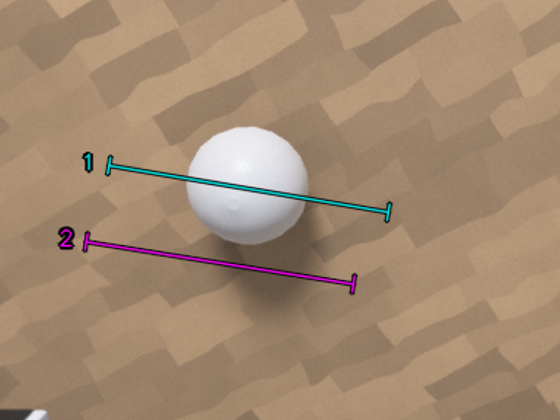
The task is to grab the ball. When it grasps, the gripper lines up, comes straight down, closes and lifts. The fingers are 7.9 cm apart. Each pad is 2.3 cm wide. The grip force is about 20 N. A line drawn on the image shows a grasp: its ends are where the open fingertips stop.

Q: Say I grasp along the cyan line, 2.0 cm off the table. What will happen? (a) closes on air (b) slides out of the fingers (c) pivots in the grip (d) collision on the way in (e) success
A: e
